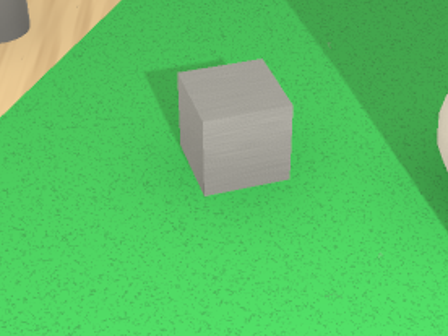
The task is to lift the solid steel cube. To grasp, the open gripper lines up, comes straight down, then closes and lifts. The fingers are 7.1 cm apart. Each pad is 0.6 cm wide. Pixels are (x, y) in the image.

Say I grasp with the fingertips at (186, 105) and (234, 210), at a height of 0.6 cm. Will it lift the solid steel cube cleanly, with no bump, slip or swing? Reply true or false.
true
